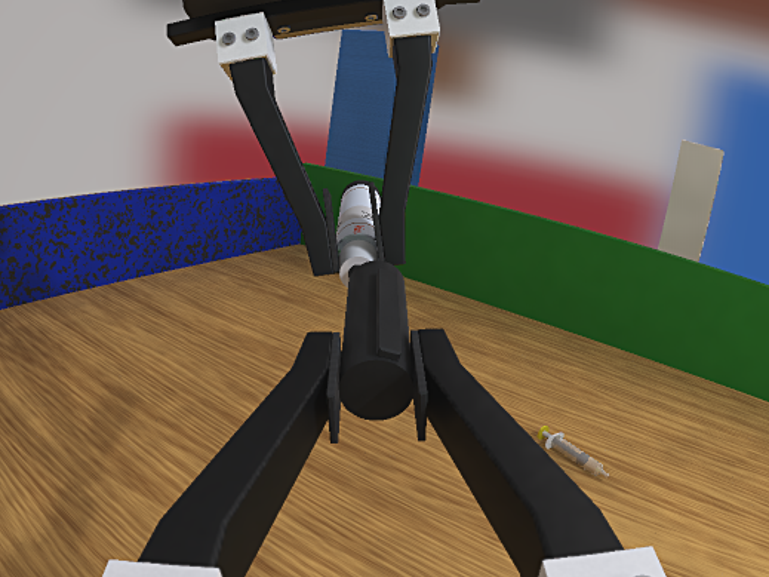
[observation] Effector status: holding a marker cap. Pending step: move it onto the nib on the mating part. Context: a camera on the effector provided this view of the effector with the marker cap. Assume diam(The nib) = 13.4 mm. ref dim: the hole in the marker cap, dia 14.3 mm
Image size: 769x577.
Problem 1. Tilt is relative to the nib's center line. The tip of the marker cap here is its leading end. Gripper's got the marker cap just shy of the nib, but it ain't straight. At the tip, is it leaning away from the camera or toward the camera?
Toward

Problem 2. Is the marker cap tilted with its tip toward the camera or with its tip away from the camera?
It's tilted 3° with its tip toward the camera.

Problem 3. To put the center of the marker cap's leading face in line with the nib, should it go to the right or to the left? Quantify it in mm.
left, 5.7 mm

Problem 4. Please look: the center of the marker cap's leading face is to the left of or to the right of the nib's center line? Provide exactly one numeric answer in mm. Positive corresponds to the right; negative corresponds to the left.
5.7

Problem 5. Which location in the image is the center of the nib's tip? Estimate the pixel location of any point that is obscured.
(357, 285)

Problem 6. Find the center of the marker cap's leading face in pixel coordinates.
(376, 285)

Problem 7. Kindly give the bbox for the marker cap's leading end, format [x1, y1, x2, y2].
[348, 260, 404, 310]

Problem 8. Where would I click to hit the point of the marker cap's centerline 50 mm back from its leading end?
(376, 382)

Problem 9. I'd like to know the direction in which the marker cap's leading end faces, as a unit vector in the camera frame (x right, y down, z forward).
[0.01, -0.49, 0.87]

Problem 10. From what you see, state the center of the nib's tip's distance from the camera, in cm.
18.1 cm

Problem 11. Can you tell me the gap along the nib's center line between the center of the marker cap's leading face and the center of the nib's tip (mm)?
0.6 mm

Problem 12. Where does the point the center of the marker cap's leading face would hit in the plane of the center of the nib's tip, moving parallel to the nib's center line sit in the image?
(376, 285)
